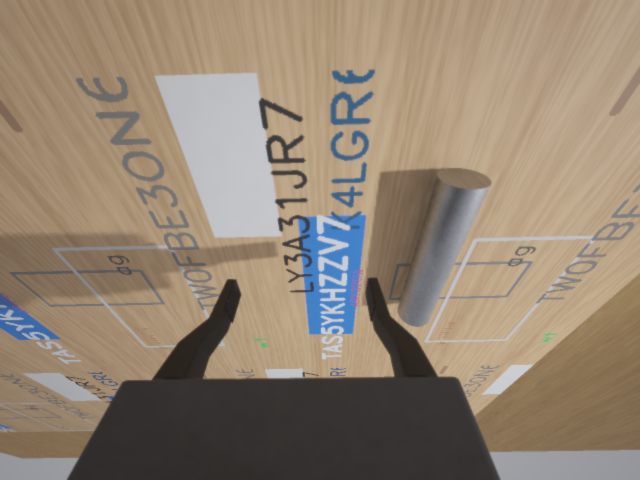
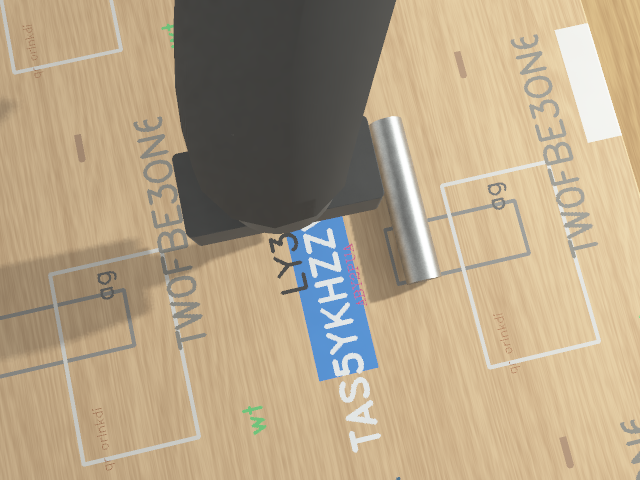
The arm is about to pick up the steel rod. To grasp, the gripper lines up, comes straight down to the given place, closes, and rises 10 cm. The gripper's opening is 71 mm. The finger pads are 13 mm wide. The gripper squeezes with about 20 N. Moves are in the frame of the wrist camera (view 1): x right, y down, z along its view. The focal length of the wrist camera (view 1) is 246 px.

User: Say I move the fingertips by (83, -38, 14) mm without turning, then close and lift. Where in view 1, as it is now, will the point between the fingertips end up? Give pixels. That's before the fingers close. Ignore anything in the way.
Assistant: (439, 221)

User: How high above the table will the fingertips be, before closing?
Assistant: 6 mm

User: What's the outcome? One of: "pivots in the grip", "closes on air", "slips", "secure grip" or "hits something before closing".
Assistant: secure grip

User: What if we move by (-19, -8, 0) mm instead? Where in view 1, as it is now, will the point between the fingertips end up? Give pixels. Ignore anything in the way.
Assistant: (268, 272)

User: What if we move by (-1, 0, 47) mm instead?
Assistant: (305, 274)

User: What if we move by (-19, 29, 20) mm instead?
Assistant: (275, 325)

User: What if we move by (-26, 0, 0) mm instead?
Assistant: (256, 286)

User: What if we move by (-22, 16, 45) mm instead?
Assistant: (276, 296)

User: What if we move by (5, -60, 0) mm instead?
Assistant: (311, 179)
